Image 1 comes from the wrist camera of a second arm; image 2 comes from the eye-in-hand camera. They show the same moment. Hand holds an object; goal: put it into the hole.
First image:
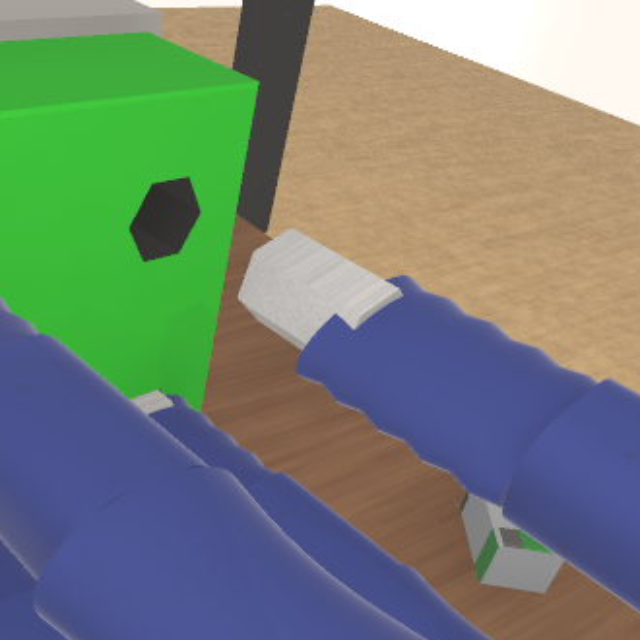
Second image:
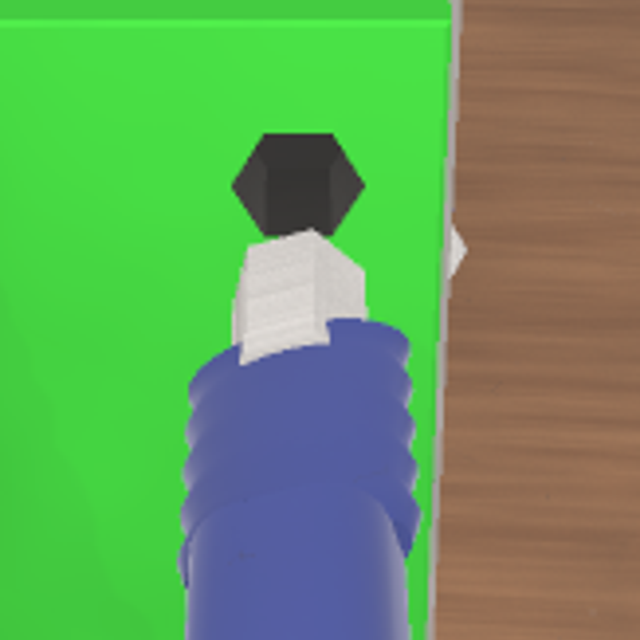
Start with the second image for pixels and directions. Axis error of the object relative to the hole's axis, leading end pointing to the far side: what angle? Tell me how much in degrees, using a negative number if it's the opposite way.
0
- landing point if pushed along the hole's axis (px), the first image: x=167, y=209
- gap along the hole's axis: 20.6 mm
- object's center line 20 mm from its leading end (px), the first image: x=398, y=352
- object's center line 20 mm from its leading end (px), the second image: x=298, y=413
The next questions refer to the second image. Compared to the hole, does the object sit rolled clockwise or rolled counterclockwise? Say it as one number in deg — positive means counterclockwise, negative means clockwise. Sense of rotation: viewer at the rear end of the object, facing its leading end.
17
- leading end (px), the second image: x=298, y=285
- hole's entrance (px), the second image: x=298, y=186
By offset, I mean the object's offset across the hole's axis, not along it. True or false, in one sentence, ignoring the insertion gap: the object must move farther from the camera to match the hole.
True, it must move farther from the camera.
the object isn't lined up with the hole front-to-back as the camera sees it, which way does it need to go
back, away from the camera
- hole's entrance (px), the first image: x=166, y=220
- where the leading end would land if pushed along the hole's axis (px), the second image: x=298, y=171
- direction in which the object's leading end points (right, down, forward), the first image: [-0.63, -0.56, 0.54]
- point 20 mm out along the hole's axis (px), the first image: x=266, y=283
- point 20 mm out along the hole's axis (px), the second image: x=298, y=296
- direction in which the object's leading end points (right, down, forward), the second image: [0.00, -0.63, 0.78]
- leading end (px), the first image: x=272, y=274
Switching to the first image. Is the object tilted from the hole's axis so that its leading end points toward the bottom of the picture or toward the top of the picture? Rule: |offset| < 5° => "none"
none
